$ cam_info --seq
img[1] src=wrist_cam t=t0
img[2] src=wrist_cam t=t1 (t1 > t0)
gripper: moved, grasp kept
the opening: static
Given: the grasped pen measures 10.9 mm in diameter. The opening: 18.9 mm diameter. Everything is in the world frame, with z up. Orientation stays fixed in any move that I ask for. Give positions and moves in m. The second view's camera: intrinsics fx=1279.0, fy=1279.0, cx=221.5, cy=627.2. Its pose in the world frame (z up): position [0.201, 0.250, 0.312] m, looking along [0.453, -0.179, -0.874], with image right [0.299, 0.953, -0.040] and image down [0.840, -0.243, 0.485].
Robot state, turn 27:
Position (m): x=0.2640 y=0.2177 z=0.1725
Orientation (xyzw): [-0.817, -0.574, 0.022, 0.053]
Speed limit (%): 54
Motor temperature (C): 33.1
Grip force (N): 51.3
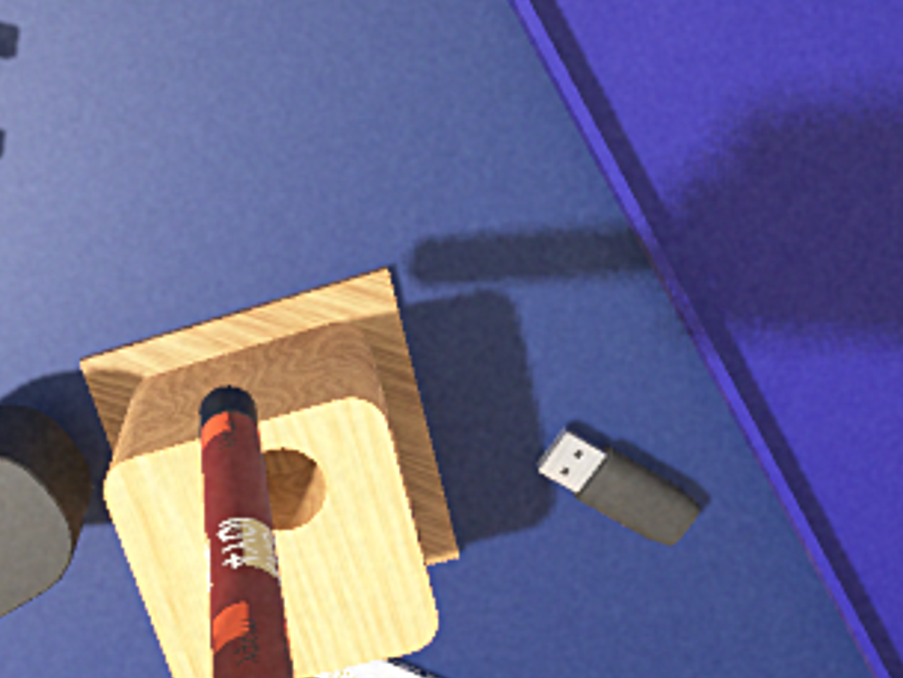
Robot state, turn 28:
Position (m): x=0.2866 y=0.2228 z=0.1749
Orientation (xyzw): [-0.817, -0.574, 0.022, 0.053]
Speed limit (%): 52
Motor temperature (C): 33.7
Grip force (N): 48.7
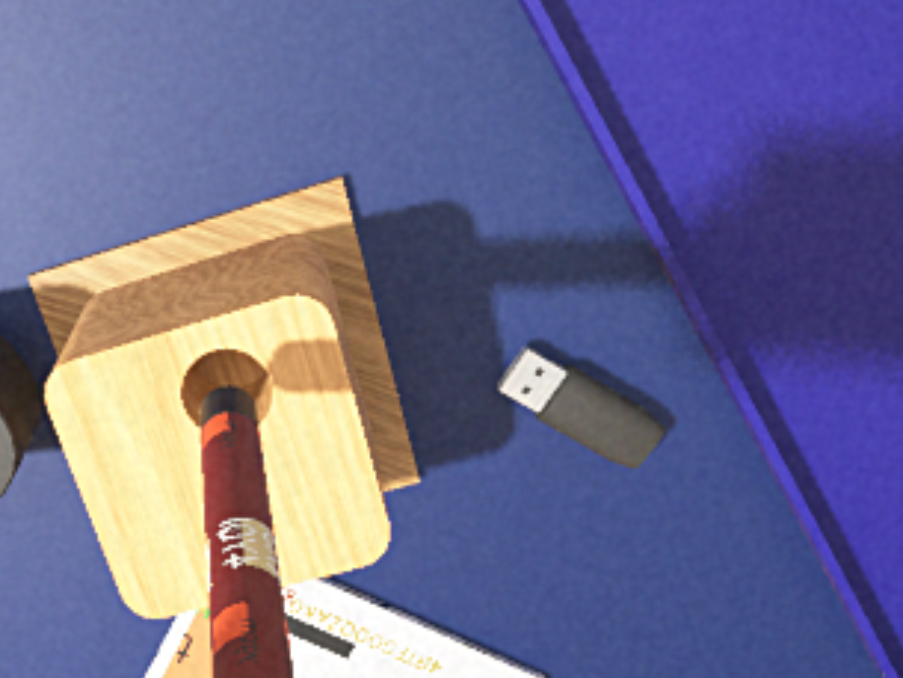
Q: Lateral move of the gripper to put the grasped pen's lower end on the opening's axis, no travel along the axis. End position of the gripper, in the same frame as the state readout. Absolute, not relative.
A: x=0.2898 y=0.2208 z=0.1749
